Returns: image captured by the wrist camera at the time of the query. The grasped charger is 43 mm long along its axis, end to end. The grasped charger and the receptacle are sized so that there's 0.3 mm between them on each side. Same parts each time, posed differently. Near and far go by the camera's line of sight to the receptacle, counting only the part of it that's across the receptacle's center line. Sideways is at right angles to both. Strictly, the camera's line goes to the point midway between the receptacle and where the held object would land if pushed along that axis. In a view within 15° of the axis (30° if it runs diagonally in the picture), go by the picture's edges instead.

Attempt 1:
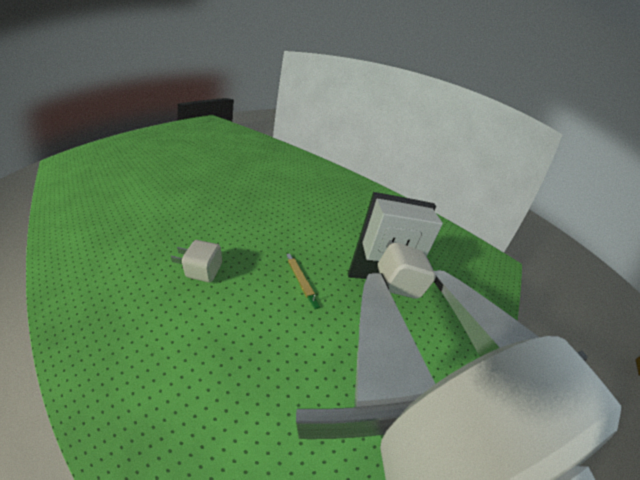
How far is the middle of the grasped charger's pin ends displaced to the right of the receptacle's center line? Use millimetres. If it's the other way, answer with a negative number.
-4.3

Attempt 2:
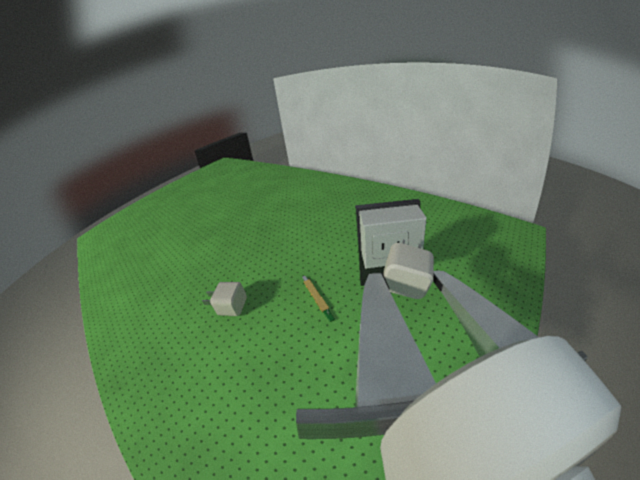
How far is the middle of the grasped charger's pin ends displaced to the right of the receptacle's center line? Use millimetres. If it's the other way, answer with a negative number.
+15.0
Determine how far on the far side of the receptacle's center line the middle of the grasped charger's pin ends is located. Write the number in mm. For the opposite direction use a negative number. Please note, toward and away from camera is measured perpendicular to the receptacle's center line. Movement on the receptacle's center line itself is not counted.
-3.1

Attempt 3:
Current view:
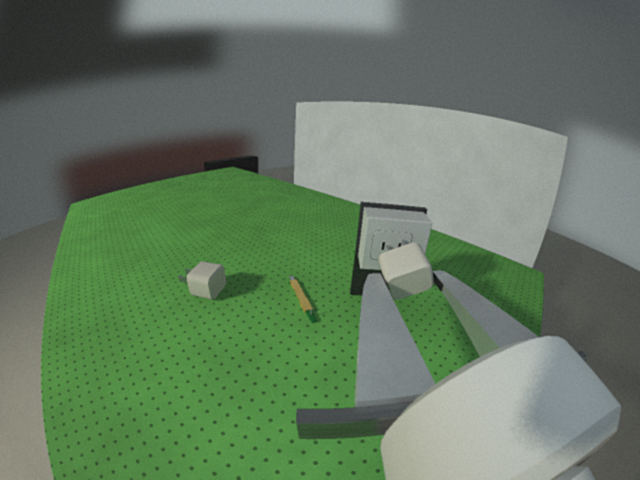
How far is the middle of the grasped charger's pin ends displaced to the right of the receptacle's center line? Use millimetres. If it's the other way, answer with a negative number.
+3.4

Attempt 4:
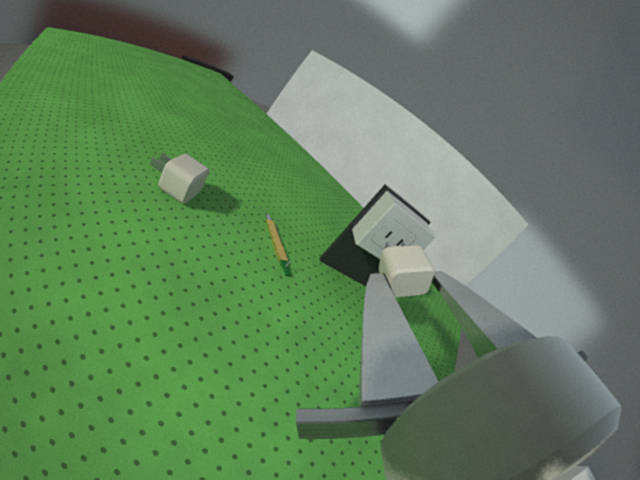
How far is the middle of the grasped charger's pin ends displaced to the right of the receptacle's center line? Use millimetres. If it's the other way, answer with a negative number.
-2.1
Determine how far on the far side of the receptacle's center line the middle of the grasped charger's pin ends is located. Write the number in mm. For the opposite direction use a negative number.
0.0

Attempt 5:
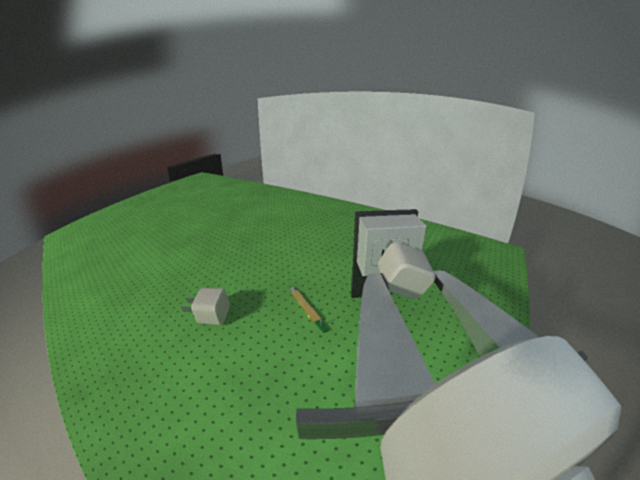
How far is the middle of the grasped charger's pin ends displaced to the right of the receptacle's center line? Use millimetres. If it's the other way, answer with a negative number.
+6.5
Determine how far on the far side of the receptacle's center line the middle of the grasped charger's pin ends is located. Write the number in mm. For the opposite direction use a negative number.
-9.2

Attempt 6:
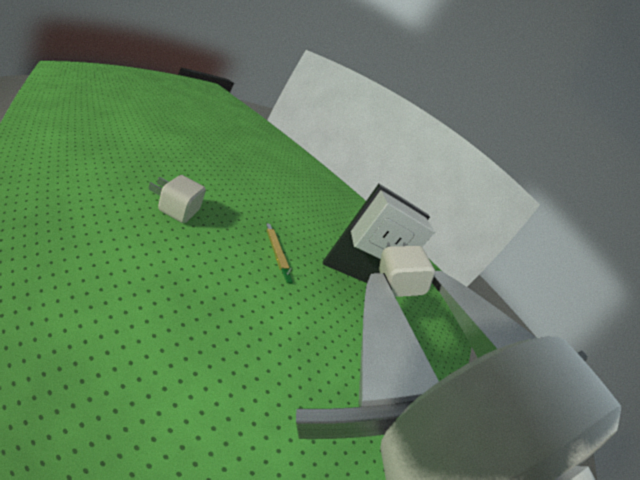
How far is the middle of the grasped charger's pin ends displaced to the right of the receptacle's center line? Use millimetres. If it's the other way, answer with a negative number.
+0.2
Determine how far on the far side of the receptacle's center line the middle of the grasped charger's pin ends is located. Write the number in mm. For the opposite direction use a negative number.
+2.6

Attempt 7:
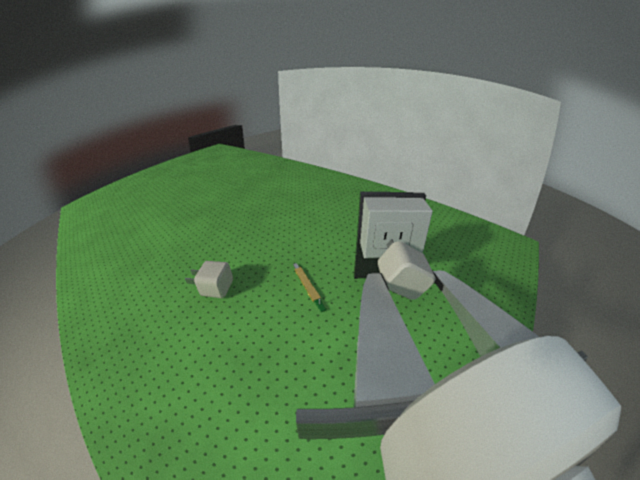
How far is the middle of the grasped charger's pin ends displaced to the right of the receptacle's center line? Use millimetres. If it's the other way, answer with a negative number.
-1.1
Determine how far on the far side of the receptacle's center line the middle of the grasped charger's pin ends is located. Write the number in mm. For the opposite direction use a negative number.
+2.2

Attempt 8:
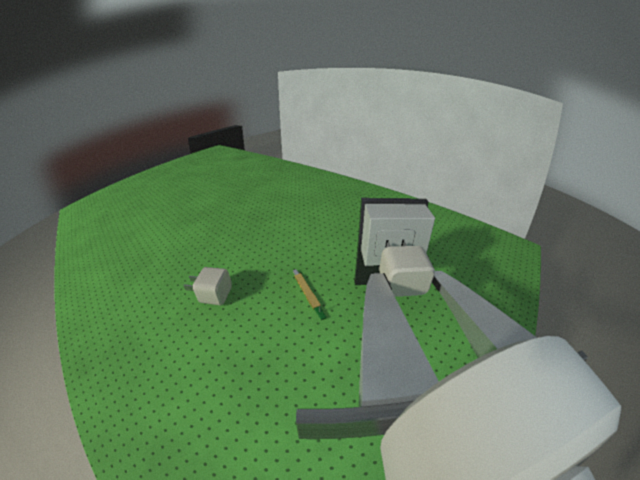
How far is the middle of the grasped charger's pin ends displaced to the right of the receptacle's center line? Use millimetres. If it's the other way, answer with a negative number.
0.0
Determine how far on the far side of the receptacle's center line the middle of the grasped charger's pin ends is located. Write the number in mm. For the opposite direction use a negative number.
0.0
